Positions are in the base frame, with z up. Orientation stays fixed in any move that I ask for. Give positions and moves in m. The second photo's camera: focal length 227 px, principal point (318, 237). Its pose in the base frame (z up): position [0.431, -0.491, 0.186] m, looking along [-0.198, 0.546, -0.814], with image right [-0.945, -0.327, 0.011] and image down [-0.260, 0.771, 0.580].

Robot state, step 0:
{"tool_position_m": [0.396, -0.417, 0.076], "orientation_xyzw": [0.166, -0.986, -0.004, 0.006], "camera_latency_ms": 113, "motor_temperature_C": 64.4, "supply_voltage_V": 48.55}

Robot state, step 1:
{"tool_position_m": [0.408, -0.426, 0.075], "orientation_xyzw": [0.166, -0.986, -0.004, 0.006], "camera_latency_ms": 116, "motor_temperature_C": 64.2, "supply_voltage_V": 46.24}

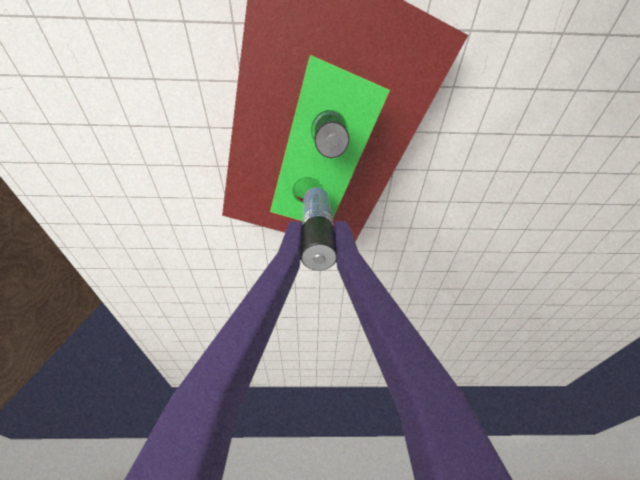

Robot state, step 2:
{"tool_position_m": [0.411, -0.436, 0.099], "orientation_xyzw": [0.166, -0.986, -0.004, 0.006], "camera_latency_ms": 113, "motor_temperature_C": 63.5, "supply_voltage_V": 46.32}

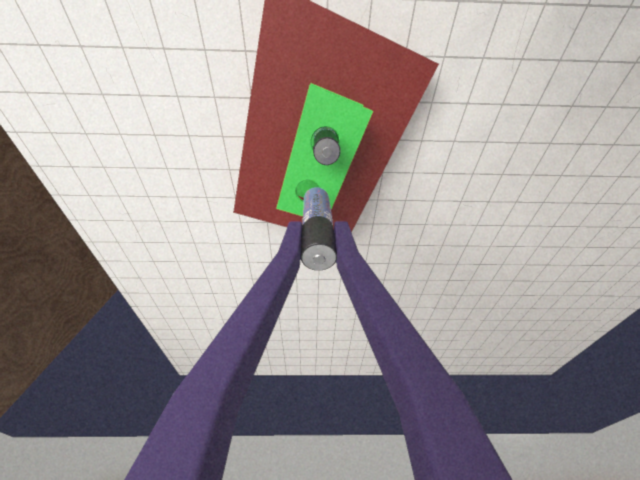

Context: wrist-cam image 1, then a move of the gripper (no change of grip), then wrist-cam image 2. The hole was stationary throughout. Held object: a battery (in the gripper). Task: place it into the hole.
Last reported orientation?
[0.166, -0.986, -0.004, 0.006]

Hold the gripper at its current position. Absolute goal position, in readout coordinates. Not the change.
[0.411, -0.436, 0.099]
